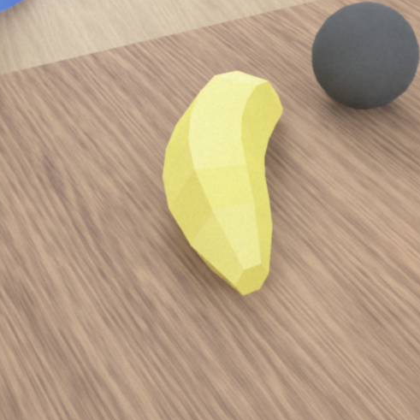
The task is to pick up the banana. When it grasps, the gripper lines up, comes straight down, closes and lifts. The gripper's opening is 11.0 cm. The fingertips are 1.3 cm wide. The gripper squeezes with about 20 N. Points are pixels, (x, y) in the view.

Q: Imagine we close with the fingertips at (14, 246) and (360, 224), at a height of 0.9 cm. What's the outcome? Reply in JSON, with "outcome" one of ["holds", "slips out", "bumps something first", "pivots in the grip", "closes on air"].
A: {"outcome": "holds"}
